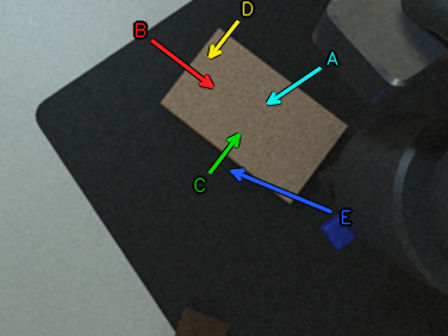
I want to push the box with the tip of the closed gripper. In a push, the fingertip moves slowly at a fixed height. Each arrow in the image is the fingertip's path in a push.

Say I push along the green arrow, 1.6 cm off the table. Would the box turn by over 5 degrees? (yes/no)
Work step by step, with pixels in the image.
The push goes from (210, 172) to (238, 135).
In the image, it goes mostly up.
The center of mass is at (251, 115).
The push's line passes through the center of mass.
Pushing up, through the center of mass, slides it with almost no turn.
Answer: no
